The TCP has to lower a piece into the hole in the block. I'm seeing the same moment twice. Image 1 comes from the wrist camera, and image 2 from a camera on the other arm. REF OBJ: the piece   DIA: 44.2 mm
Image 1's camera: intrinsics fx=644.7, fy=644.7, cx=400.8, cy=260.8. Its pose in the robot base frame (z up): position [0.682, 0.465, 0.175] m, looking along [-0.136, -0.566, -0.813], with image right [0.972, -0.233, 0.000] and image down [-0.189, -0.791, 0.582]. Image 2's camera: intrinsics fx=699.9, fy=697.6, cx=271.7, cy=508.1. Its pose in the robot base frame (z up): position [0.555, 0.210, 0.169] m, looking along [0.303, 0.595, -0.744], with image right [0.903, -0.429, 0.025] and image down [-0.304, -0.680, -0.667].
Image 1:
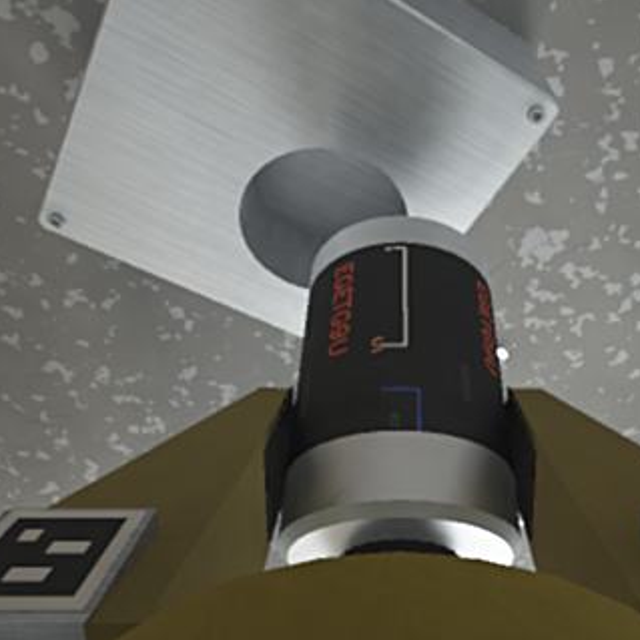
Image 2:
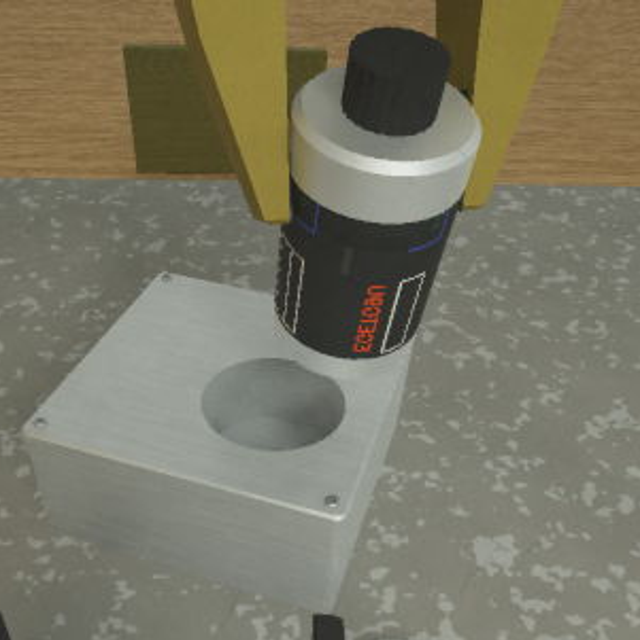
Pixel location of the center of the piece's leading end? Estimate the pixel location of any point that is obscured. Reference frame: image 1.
[400, 274]
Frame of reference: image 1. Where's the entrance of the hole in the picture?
[324, 225]
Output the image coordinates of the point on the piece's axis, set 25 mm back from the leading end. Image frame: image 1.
[400, 356]
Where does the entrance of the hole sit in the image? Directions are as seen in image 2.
[273, 401]
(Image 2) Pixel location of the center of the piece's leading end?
[342, 330]
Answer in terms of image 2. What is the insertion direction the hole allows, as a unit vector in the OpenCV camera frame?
[-0.03, 0.67, 0.74]
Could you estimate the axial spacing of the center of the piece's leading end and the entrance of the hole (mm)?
25 mm
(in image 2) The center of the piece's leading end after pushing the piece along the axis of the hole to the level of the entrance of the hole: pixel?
[335, 392]
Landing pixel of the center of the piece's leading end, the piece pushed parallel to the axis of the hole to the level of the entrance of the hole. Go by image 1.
[400, 222]
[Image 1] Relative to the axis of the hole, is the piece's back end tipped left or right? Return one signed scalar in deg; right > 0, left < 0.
1
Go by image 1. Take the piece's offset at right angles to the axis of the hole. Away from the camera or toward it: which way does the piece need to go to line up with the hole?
away
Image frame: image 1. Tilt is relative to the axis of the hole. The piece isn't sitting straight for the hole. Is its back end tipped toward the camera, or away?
Away
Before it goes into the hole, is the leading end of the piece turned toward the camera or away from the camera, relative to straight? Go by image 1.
toward
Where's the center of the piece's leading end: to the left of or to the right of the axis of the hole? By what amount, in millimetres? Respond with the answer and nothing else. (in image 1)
Right, 21 mm
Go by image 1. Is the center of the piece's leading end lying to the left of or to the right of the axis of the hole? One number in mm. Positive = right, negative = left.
21
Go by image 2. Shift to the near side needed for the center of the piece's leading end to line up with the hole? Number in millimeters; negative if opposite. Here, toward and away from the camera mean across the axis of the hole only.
7
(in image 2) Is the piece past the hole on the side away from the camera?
Yes
